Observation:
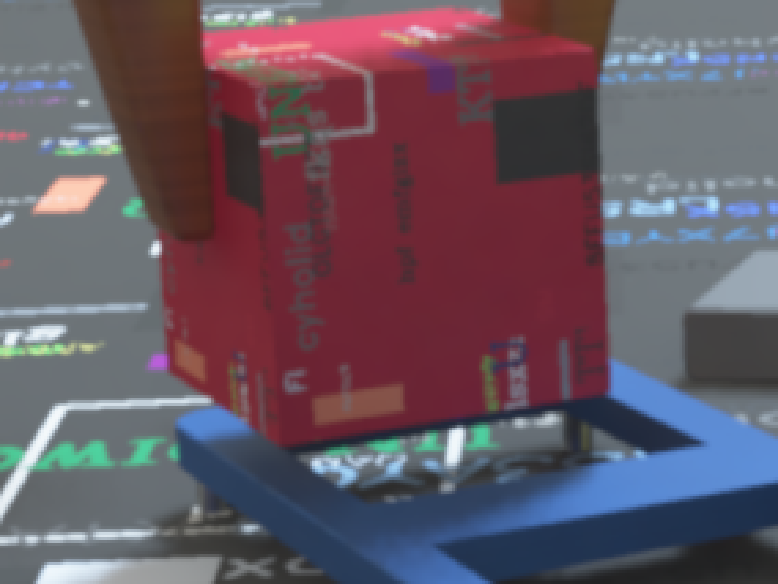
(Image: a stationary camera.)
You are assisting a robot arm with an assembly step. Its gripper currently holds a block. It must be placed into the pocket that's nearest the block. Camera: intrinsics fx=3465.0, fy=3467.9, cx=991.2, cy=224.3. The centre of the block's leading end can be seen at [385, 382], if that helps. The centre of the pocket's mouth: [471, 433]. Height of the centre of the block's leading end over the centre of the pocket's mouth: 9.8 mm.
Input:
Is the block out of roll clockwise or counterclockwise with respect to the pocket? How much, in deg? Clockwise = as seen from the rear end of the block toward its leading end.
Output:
0 degrees
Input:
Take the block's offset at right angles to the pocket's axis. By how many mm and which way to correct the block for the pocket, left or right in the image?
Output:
11.9 mm right
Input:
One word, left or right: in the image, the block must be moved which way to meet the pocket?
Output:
right
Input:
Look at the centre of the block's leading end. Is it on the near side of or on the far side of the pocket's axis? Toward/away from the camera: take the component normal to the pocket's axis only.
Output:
near side
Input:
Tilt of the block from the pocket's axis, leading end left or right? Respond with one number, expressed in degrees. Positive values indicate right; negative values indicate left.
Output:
0
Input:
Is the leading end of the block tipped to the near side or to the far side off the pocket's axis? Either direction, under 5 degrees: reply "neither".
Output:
neither
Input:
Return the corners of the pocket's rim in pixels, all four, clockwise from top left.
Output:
[242, 422], [561, 371], [708, 444], [368, 504]
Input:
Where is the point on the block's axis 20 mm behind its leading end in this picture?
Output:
[377, 248]
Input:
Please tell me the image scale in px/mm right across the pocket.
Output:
6.8
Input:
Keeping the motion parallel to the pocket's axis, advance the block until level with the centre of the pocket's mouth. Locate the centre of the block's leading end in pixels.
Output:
[389, 448]
